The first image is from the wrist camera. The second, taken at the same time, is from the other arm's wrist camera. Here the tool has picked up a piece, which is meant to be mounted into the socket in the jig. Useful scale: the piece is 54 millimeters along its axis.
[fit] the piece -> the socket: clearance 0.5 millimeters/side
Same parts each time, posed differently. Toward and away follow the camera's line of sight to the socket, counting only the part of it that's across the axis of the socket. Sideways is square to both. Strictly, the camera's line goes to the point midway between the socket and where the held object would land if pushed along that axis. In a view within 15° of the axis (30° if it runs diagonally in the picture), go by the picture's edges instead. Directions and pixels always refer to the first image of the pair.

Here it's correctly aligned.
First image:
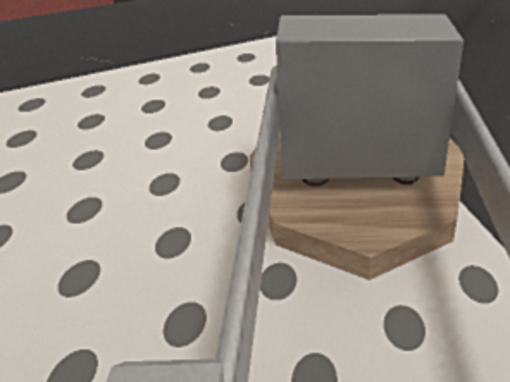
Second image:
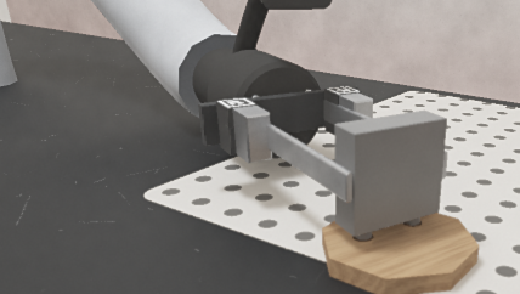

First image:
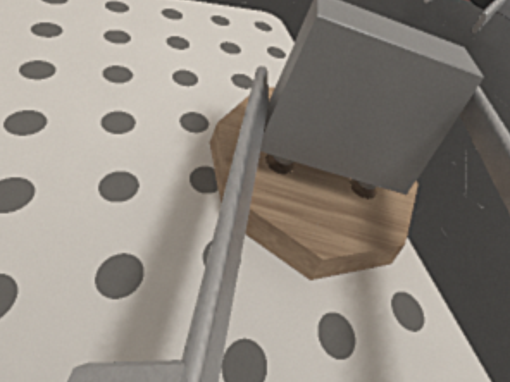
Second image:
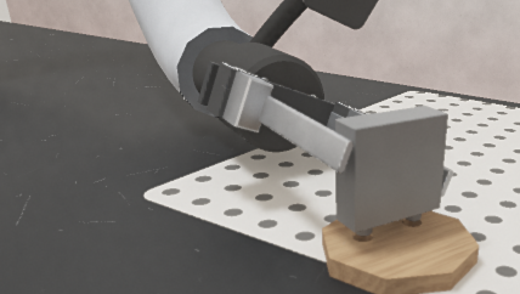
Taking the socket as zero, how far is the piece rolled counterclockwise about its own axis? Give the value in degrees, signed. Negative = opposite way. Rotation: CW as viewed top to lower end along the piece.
0

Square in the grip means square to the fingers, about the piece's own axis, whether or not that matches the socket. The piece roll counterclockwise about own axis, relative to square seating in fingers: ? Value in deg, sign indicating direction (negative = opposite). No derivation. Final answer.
0

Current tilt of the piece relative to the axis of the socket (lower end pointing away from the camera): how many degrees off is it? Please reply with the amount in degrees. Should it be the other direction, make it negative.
0

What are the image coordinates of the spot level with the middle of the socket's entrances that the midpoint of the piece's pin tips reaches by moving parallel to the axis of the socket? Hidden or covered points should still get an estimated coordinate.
[322, 173]

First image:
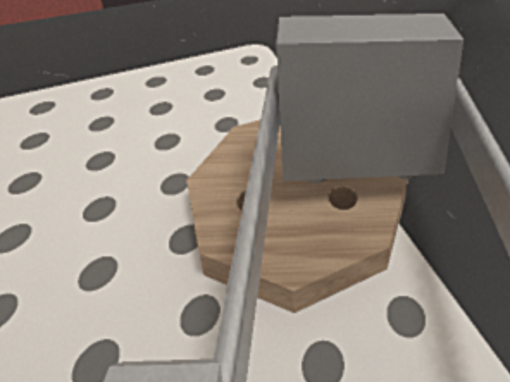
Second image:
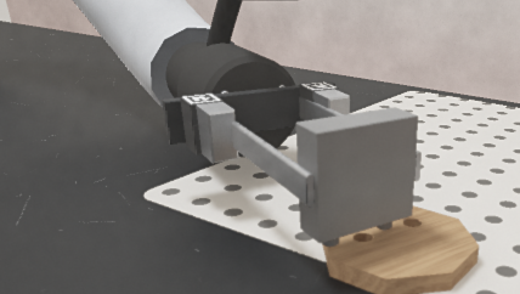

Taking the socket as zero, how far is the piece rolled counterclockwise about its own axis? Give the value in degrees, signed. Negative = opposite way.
1

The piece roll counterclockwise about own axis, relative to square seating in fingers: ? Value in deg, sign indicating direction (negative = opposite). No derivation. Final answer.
2

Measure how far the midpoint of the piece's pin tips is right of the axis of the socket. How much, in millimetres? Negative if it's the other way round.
20

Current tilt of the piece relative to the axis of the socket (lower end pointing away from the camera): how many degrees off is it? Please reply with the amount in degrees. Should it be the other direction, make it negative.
0

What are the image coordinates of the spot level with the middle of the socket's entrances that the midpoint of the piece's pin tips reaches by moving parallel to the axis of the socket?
[359, 185]

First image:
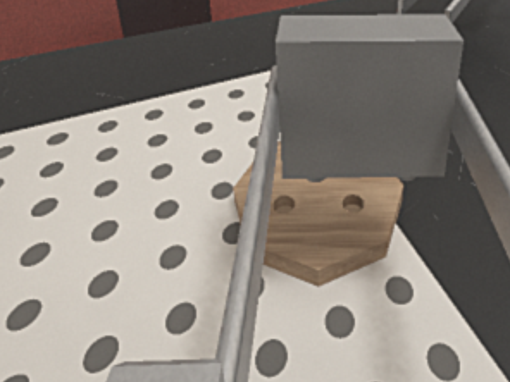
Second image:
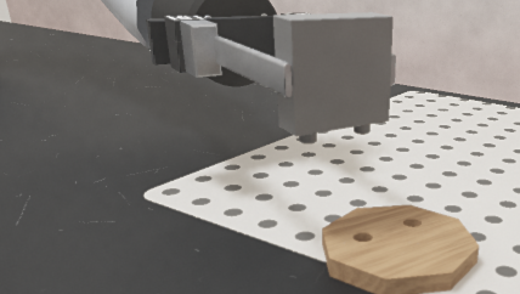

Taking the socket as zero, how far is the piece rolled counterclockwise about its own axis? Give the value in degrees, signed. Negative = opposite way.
0

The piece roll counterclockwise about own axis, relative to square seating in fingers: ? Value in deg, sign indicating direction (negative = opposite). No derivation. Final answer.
0

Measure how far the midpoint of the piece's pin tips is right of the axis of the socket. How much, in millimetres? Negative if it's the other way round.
15

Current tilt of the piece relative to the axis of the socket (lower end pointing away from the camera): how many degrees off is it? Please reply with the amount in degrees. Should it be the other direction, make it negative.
0

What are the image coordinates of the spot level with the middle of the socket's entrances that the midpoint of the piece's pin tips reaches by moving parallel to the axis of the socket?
[356, 260]

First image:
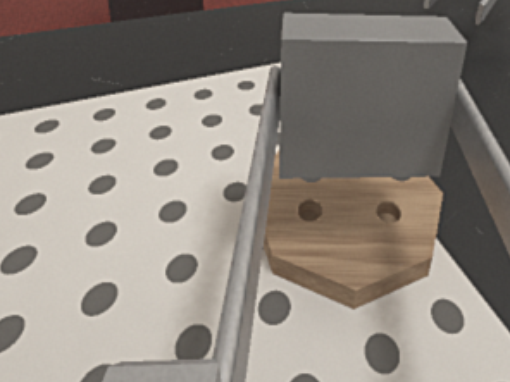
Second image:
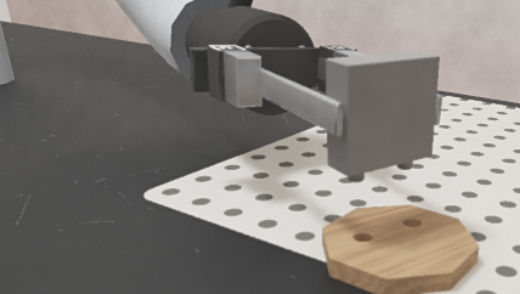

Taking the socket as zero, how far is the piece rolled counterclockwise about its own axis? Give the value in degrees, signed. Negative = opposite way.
3

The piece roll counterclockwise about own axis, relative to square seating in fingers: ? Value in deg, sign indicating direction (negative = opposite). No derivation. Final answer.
3

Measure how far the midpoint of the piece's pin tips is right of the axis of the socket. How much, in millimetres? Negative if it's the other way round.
1

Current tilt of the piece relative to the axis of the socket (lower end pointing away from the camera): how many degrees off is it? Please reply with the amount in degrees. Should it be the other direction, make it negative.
0

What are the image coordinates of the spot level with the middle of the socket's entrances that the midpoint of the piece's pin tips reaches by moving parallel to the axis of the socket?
[349, 230]
